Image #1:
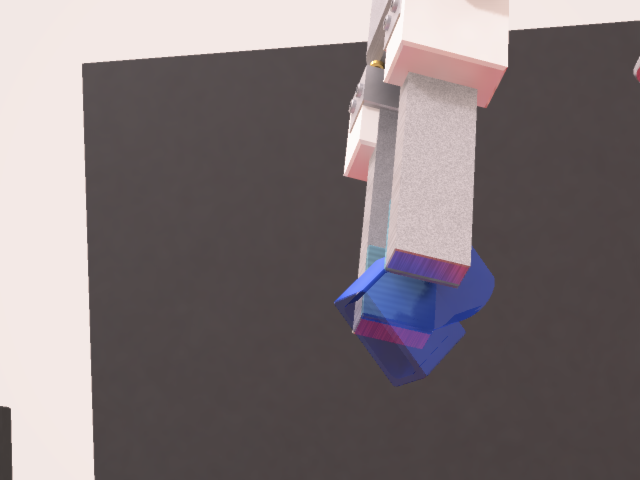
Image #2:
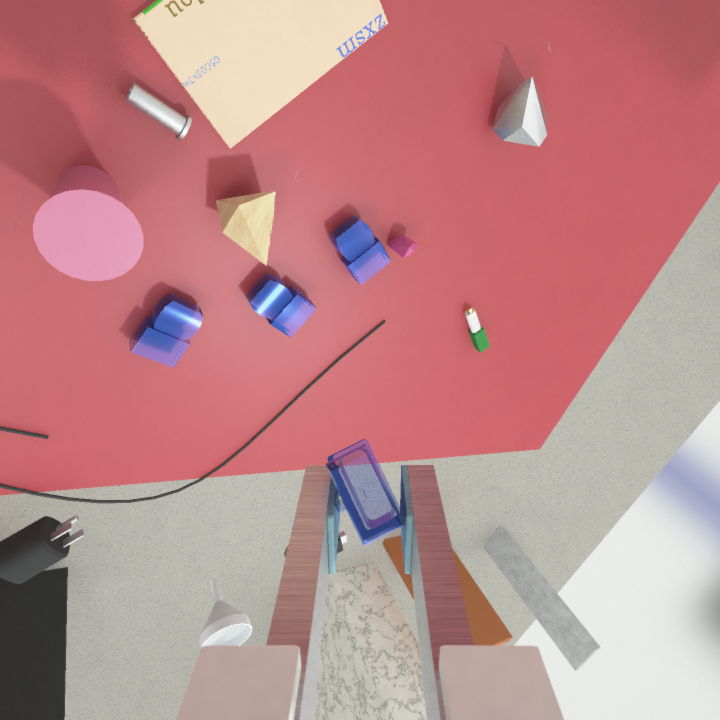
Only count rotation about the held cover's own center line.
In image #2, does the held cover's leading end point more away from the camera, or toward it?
away
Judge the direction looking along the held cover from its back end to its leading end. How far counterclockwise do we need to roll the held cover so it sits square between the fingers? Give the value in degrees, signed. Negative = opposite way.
-26
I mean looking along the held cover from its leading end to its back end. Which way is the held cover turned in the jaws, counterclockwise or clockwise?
clockwise
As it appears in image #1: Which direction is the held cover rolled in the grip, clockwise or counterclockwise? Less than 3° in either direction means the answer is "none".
clockwise
